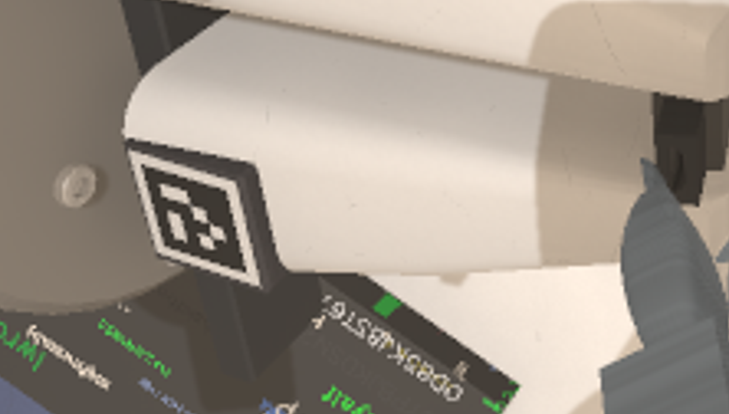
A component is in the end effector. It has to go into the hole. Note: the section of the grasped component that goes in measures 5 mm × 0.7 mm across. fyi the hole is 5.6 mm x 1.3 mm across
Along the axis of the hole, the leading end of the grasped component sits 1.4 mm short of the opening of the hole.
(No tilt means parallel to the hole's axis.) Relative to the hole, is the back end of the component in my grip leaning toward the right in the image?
Yes
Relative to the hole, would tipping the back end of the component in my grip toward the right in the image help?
No
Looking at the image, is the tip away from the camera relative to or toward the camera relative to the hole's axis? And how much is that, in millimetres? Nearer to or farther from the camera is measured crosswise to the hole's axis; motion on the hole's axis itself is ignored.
0 mm
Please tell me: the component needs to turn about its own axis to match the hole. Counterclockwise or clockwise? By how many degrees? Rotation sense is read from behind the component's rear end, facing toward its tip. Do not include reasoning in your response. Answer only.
clockwise, 25°
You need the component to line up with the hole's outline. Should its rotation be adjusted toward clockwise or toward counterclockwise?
It should be adjusted toward clockwise.
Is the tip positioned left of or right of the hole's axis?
left
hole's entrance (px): [677, 171]
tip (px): [655, 172]
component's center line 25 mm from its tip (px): [687, 366]
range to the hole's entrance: 14.5 cm
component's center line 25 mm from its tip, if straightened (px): [608, 361]
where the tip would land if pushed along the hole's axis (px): [657, 163]
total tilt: 15°
